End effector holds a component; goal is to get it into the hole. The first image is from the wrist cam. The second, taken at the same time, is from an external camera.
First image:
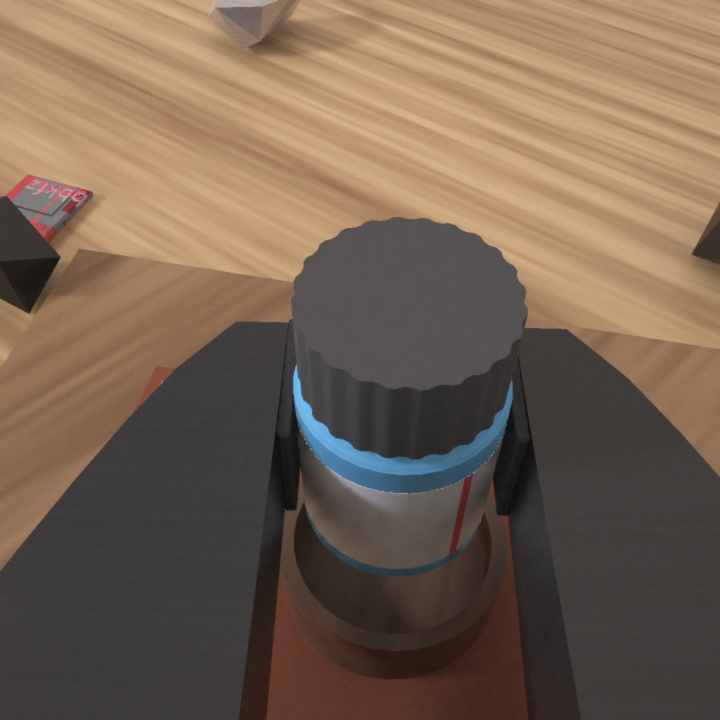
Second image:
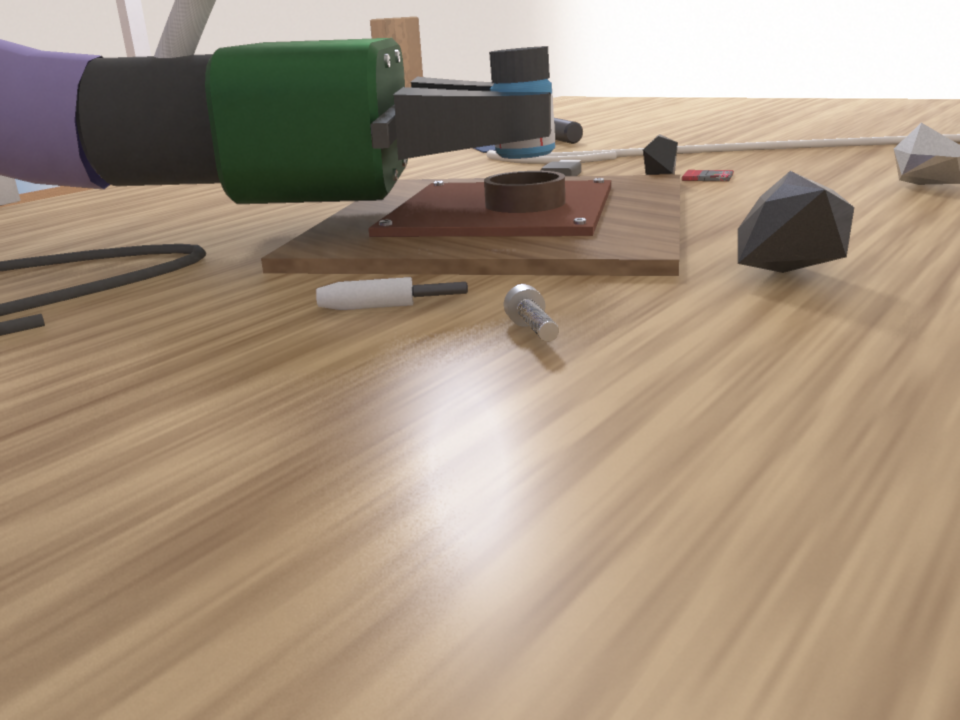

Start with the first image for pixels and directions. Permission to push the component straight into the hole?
Yes. It's lined up and straight, so push it straight in.
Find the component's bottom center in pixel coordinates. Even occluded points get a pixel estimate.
[393, 498]
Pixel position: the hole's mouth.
[392, 537]
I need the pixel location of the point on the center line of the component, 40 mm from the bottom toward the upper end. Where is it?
[408, 306]
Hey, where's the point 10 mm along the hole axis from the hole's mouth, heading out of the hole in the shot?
[395, 502]
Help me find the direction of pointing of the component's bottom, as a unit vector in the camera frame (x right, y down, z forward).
[-0.01, 0.63, 0.78]
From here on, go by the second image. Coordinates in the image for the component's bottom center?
[525, 154]
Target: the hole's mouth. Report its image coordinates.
[524, 177]
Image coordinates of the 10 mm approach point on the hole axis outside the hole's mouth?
[523, 153]
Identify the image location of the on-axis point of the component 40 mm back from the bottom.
[518, 53]
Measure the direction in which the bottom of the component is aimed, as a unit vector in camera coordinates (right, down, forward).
[0.09, 0.92, 0.37]
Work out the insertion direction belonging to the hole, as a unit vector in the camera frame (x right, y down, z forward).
[0.06, 0.93, 0.37]
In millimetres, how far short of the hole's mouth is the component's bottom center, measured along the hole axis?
9.6 mm
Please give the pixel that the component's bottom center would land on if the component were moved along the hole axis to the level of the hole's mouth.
[526, 177]
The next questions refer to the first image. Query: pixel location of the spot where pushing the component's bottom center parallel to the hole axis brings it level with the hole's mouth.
[391, 531]
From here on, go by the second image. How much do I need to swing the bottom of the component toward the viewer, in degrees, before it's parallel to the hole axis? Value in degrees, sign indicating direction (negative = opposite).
0
